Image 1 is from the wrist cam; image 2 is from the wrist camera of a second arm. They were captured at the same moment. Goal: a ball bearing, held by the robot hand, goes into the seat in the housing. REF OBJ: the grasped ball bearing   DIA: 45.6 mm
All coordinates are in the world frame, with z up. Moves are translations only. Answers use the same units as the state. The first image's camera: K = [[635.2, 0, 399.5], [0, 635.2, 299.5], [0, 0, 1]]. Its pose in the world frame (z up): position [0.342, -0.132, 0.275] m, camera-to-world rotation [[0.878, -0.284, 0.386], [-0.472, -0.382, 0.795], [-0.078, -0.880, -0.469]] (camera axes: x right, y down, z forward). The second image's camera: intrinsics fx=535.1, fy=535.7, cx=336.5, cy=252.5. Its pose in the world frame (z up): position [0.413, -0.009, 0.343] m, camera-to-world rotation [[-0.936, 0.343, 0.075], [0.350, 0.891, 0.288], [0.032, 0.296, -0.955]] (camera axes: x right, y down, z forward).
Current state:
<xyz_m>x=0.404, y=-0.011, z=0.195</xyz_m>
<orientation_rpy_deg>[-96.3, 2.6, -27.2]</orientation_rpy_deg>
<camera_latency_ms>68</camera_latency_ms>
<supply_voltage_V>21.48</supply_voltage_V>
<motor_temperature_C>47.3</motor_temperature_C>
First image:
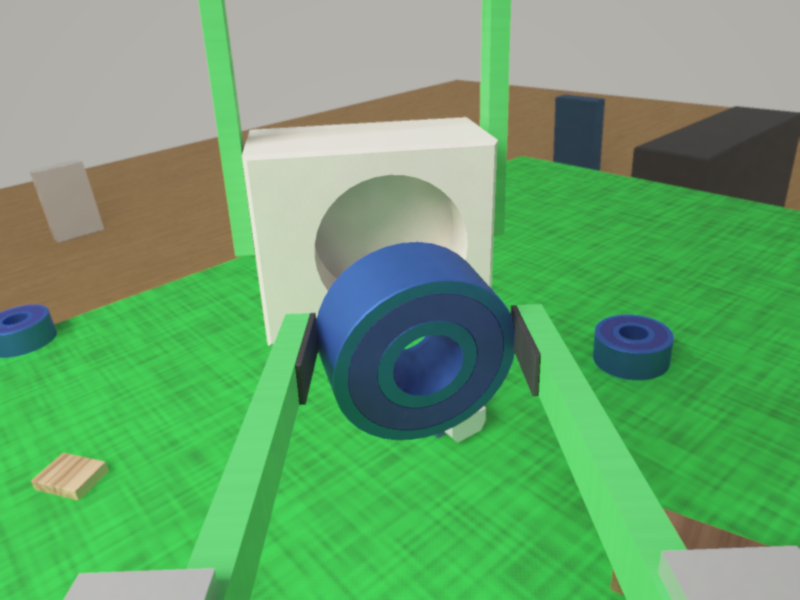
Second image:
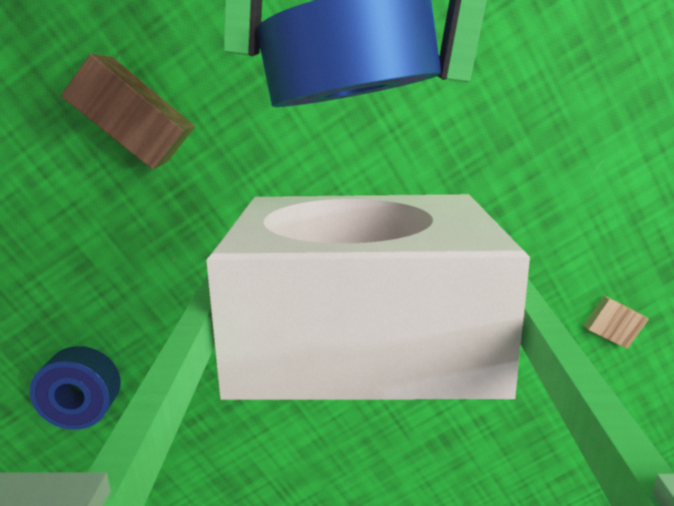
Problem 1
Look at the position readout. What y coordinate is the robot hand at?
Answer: -0.011 m

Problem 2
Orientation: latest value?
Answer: [-96.3, 2.6, -27.2]

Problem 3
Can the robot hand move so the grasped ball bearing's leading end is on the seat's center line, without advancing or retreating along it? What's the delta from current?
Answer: x=0.003, y=-0.001, z=0.006
